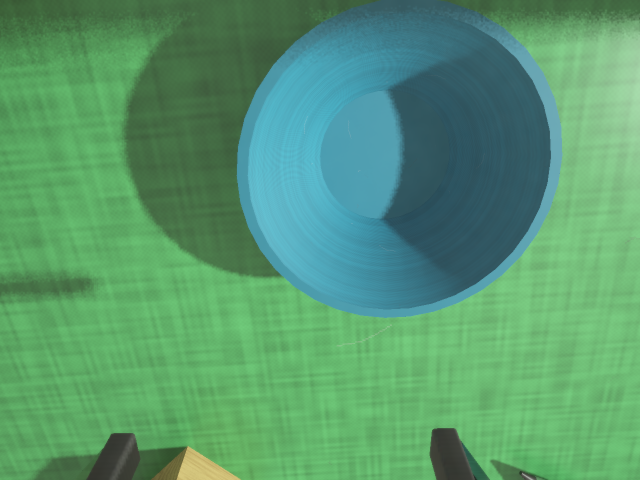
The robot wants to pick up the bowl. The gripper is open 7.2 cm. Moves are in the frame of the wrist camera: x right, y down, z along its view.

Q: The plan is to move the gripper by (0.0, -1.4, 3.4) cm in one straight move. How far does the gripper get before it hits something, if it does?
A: All the way

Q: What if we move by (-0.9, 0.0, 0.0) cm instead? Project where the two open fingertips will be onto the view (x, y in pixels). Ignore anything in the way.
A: (101, 445) and (392, 441)

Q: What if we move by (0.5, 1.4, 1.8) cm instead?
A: (180, 467) and (431, 464)

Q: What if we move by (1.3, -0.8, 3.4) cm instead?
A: (221, 374) and (446, 370)

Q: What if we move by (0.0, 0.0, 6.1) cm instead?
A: (202, 373) and (391, 370)

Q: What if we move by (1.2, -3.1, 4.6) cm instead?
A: (224, 295) and (430, 292)

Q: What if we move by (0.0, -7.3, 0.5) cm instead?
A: (146, 154) and (425, 150)

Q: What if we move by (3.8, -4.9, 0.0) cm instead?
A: (292, 249) and (584, 244)
